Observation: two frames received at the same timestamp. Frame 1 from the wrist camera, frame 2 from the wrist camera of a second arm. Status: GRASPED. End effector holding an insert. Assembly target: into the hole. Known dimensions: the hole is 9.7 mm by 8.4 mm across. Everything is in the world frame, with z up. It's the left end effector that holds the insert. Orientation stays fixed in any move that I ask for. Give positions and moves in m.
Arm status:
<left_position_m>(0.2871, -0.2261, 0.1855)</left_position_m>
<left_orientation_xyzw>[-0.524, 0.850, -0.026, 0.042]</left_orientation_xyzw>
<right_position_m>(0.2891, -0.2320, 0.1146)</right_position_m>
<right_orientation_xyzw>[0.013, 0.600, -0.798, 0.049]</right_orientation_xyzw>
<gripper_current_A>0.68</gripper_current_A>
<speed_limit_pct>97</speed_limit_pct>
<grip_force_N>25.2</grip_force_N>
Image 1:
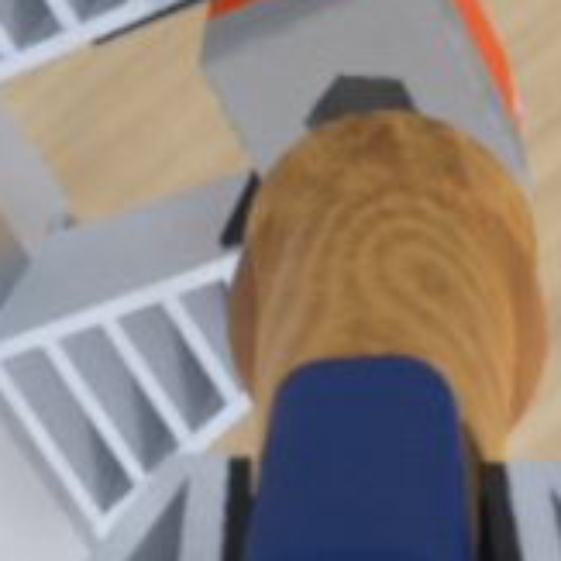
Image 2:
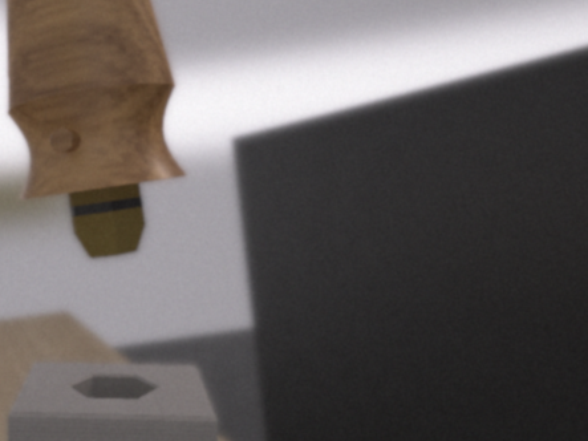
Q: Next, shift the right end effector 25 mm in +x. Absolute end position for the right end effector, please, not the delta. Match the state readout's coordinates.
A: (0.3141, -0.2320, 0.1146)
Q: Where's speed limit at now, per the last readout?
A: 97%
